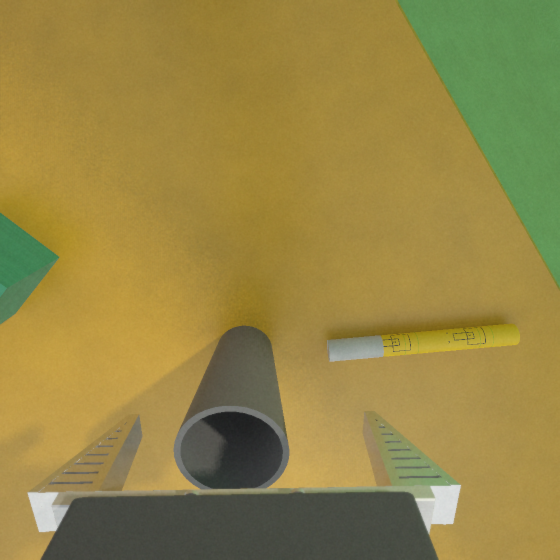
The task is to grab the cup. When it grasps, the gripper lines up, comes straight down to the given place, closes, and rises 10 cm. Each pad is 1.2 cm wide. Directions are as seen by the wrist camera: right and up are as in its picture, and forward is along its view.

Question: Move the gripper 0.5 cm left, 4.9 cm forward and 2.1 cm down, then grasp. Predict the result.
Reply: It's held firmly, and lifts cleanly.

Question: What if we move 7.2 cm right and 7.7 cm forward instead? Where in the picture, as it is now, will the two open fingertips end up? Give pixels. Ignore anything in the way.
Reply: (295, 381) and (450, 379)

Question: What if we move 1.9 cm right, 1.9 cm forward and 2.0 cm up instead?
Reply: (192, 369) and (393, 367)

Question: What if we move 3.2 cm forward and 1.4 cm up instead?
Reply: (161, 377) and (350, 374)

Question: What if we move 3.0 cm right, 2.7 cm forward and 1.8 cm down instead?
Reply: (218, 440) and (410, 437)

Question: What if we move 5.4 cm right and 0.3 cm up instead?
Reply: (263, 417) and (484, 414)

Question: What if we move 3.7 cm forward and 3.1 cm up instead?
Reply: (164, 342) and (349, 340)

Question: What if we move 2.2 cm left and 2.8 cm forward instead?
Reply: (116, 405) and (309, 403)
